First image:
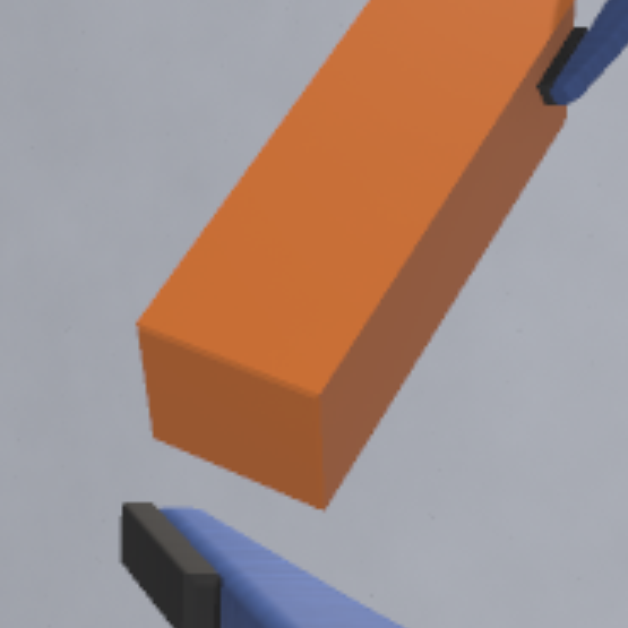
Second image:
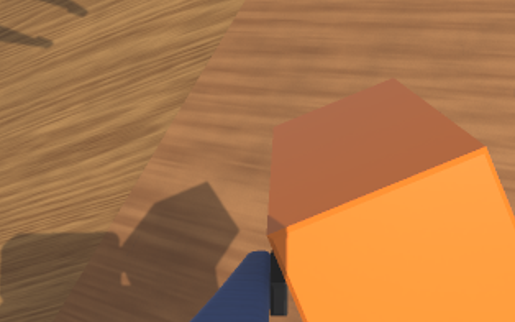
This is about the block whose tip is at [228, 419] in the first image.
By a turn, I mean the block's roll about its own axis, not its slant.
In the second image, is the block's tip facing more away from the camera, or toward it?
Away
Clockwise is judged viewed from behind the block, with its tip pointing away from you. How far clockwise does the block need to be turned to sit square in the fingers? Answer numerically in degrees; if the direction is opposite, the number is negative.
23
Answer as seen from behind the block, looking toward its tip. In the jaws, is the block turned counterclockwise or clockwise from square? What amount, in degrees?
Counterclockwise, 23°
